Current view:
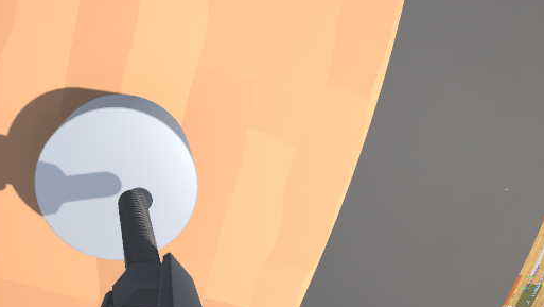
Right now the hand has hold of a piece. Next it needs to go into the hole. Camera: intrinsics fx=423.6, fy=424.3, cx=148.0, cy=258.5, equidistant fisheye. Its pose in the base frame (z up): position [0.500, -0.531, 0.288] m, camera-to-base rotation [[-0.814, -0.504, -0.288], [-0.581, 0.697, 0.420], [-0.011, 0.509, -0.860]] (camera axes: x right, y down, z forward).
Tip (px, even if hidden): (132, 201)
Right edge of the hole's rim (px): (152, 201)
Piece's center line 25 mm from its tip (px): (136, 226)
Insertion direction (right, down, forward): [0.01, -0.51, 0.86]
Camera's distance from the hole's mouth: 25.7 cm
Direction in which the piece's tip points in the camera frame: [-0.12, -0.61, 0.78]
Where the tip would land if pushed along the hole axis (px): (133, 186)
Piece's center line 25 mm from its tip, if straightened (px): (129, 221)

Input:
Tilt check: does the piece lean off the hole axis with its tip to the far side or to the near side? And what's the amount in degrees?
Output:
7° to the near side

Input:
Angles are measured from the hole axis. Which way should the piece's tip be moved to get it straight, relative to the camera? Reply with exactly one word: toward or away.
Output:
away

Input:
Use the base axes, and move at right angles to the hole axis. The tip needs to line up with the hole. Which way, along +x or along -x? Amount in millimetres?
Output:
8 mm -x

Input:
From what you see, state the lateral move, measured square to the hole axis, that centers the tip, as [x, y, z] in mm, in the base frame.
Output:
[-7.6, 5.4, 0.0]

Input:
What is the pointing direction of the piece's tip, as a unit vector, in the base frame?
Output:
[0.18, -0.03, -0.98]

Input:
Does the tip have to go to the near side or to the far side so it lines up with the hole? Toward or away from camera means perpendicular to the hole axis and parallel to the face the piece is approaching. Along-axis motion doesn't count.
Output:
Far side

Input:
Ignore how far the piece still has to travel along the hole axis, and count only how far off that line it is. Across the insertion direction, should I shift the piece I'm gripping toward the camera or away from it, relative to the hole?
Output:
I should shift it away from the camera.

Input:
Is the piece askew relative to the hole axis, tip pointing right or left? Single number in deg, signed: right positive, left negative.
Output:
-8
